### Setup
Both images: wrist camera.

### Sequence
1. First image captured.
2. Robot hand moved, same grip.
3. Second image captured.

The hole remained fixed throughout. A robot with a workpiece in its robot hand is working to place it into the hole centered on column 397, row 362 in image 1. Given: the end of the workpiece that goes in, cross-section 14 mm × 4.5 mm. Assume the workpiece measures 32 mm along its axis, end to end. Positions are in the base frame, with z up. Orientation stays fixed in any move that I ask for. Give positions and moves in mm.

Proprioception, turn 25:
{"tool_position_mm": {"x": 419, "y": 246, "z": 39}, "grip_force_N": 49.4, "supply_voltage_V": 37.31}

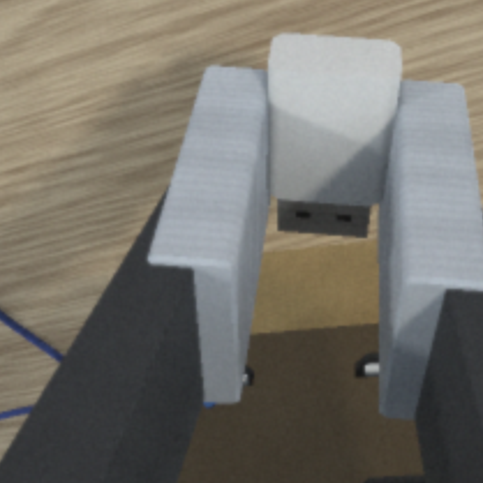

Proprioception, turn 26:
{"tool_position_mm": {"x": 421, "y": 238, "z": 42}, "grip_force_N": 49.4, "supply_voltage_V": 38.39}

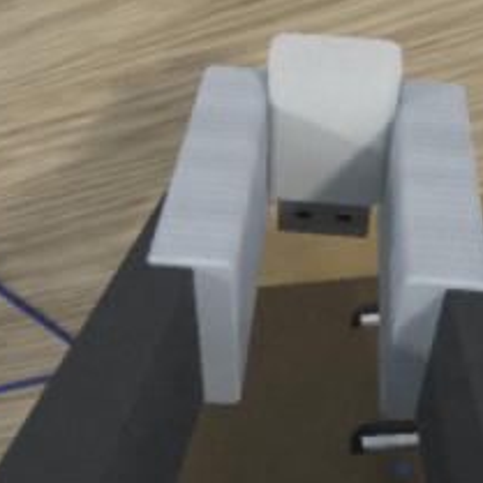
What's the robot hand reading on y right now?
238 mm

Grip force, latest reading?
49.4 N

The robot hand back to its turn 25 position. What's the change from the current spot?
{"x": -2, "y": 8, "z": -3}
